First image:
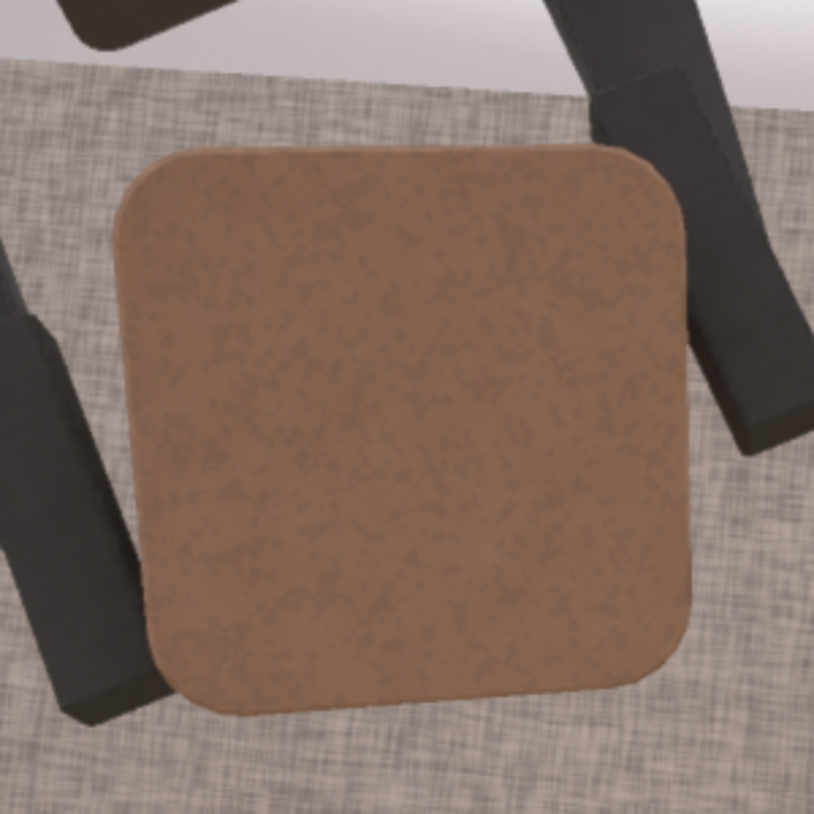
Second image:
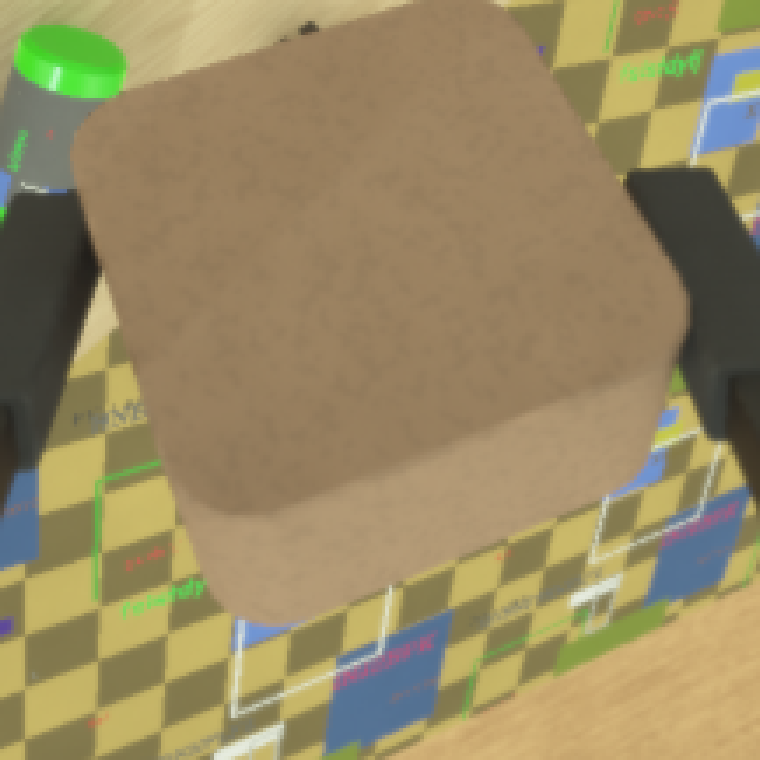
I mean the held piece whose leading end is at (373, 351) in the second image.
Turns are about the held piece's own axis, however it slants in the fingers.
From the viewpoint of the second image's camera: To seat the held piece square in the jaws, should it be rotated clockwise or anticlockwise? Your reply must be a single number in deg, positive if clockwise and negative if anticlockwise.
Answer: 19
